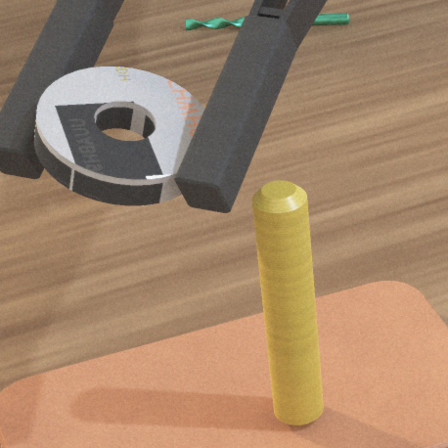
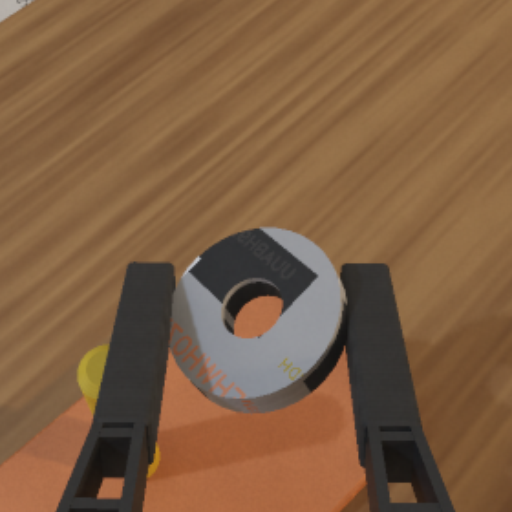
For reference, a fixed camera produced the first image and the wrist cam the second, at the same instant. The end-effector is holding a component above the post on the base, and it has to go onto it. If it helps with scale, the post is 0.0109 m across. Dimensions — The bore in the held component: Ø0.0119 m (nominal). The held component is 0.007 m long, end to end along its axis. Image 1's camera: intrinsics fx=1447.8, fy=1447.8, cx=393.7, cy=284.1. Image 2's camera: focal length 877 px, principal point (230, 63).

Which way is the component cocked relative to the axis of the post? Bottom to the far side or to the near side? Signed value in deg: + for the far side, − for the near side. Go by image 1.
11
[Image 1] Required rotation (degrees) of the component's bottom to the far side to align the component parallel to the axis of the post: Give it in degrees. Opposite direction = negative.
-11
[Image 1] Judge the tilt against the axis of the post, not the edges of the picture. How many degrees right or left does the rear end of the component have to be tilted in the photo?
14° left.
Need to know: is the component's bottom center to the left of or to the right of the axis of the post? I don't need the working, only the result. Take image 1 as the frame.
left
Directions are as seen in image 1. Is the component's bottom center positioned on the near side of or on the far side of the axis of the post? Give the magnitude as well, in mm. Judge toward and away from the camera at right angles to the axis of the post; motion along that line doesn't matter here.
far side, 10 mm
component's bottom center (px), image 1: (121, 148)
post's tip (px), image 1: (278, 189)
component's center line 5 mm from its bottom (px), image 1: (124, 128)
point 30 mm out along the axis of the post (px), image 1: (266, 51)
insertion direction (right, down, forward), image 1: [0.03, 0.81, 0.59]
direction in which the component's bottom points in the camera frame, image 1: [-0.24, 0.69, 0.68]
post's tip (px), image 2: (104, 367)
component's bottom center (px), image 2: (263, 324)
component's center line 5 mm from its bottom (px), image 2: (255, 312)
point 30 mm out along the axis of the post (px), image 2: (78, 298)
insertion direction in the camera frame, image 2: [0.03, 0.65, 0.76]
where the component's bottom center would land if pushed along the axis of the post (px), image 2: (263, 340)
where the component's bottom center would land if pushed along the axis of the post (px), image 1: (126, 179)
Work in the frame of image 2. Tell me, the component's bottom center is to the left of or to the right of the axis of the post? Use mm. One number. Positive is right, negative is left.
31
